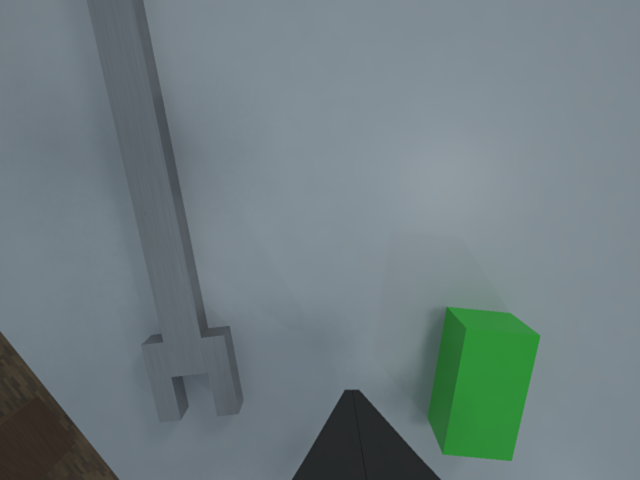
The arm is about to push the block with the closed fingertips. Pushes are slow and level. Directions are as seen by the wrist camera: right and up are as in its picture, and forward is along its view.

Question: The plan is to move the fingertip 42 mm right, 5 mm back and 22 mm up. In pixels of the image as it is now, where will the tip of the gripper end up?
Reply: (474, 340)

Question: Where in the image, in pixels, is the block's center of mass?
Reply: (478, 381)

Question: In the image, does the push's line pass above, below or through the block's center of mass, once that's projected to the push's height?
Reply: Above it

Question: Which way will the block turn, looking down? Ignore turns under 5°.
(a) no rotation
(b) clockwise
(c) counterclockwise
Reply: b
